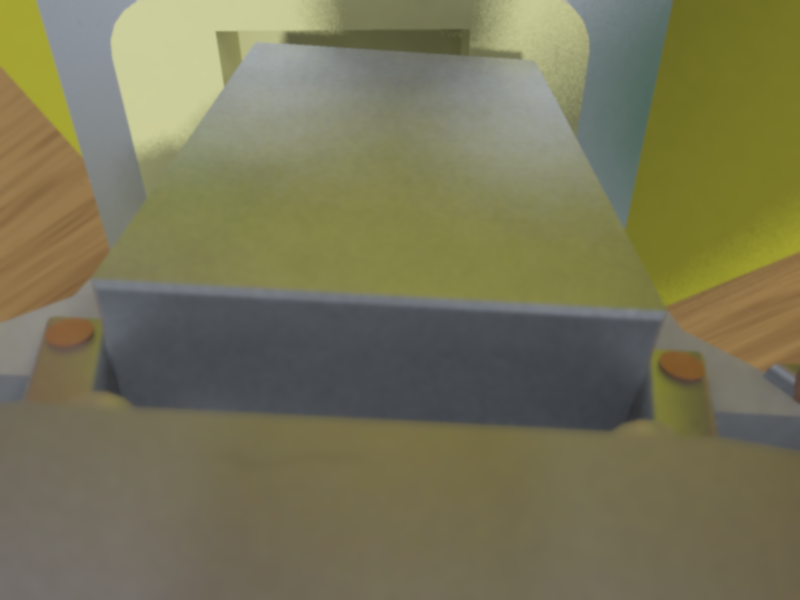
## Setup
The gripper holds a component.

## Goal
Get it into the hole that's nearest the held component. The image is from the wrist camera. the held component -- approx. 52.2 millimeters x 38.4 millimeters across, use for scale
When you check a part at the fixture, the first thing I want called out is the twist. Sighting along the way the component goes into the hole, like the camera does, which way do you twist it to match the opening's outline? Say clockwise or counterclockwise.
counterclockwise
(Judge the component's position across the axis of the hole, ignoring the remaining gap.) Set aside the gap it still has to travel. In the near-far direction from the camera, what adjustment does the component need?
Move it farther from the camera.
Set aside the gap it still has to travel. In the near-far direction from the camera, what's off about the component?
It's too near the camera.
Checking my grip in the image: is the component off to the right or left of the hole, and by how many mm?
Right, 9.7 mm
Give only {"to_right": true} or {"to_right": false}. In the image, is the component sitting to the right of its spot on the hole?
{"to_right": true}
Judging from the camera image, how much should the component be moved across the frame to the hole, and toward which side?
9.7 mm toward the left
